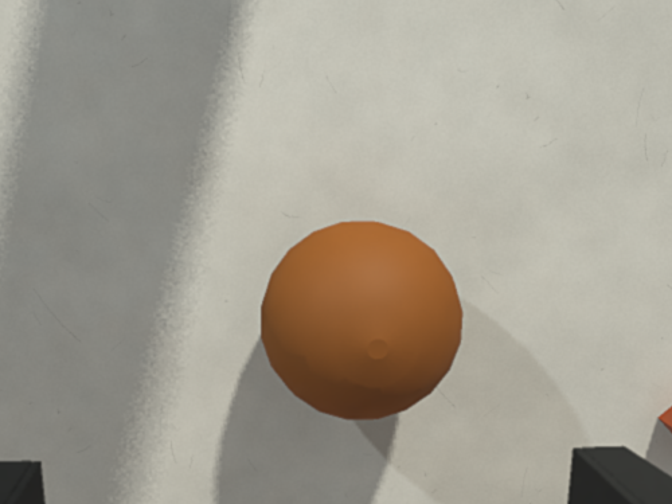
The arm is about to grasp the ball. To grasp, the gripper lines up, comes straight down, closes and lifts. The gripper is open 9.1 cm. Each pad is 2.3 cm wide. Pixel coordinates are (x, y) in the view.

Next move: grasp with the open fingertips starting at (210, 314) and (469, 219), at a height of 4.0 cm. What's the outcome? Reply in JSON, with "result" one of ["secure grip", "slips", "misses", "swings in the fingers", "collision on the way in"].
{"result": "secure grip"}
